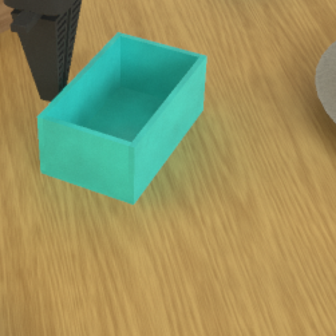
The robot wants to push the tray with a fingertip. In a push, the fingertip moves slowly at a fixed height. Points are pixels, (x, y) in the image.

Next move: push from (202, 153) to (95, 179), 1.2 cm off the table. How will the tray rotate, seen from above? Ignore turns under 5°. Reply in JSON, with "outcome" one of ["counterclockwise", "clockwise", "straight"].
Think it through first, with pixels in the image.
In the image, it goes mostly left.
The center of mass is at (125, 119). Projected to the push's height, it's at (125, 127).
The push's line passes below the center of mass.
Pushing left, below the center of mass, turns it clockwise.
Answer: {"outcome": "clockwise"}
